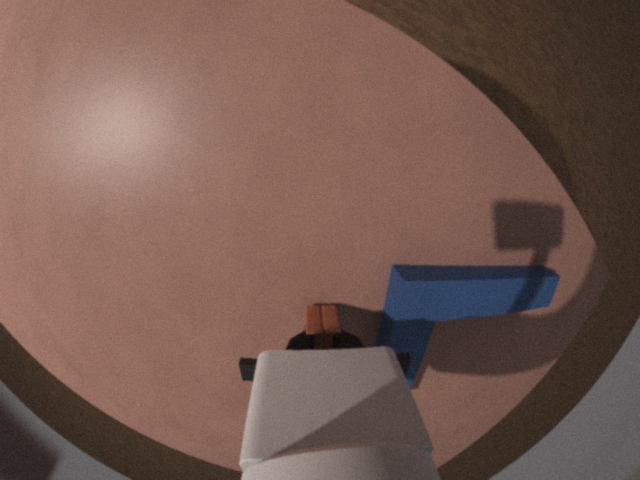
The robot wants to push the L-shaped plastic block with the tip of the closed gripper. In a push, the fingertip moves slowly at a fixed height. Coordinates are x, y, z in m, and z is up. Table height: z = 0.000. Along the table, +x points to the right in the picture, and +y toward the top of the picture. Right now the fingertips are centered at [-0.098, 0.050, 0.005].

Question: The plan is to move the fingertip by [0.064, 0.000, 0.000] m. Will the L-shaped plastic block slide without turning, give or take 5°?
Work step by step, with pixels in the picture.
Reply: The push goes from [320, 315] to [412, 310].
In the picture, it goes mostly right.
The center of mass is at [455, 317]. Projected to the push's height, it's at [451, 312].
The push's line passes through the center of mass.
Pushing right, through the center of mass, slides it with almost no turn.
Answer: Yes.
